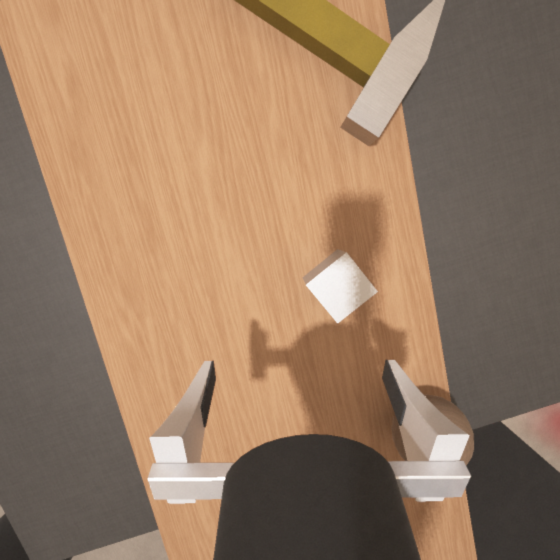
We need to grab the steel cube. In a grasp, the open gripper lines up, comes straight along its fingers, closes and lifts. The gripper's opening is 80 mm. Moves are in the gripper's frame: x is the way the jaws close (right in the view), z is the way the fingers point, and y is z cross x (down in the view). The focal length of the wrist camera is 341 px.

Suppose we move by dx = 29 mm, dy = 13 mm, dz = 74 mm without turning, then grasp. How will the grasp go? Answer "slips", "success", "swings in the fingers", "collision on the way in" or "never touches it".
slips

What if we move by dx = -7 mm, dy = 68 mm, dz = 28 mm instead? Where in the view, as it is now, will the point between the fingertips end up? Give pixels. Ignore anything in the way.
(283, 418)

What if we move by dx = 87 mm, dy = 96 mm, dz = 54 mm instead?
(407, 412)

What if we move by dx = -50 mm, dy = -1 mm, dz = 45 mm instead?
(210, 314)

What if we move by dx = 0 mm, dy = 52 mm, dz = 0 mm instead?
(296, 440)

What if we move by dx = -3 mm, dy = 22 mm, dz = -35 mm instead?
(294, 466)

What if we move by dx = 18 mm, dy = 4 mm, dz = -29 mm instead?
(348, 426)

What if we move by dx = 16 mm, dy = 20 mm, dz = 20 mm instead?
(324, 370)

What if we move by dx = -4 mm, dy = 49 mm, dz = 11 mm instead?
(289, 419)
